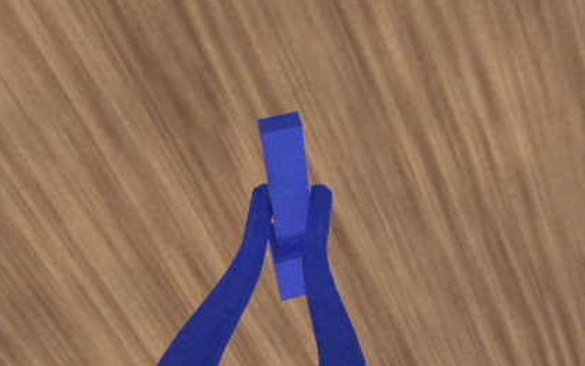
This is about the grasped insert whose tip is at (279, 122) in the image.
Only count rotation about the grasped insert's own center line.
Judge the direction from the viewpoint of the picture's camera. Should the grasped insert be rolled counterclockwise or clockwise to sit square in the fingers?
clockwise
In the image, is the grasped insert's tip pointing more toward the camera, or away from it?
toward
